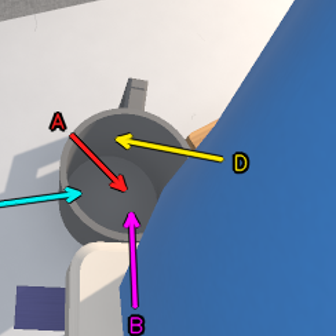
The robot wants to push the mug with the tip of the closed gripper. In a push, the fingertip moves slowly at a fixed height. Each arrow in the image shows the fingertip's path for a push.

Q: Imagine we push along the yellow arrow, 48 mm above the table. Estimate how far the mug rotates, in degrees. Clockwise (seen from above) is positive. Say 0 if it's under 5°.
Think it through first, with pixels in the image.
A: The push goes from [221, 159] to [118, 139].
In the image, it goes mostly left.
The center of mass is at [117, 180]. Projected to the push's height, it's at [121, 174].
The push's line passes above the center of mass.
Pushing left, above the center of mass, turns it counterclockwise.
Answer: -35
